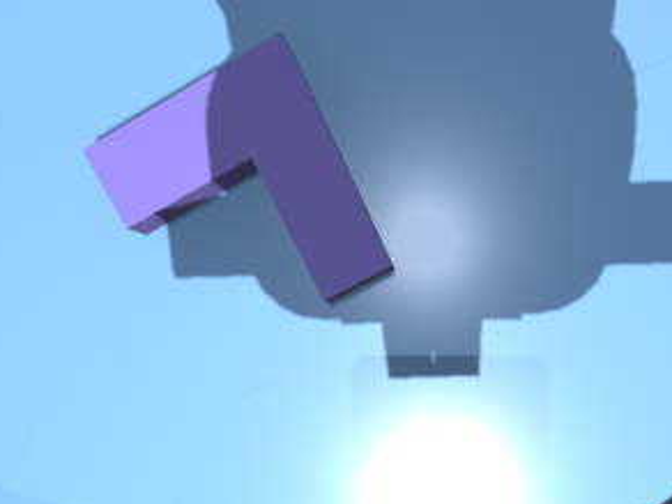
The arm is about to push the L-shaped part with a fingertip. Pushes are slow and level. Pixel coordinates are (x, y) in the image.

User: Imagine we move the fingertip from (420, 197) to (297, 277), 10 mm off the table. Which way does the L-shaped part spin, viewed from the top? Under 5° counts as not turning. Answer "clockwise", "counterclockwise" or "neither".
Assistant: clockwise
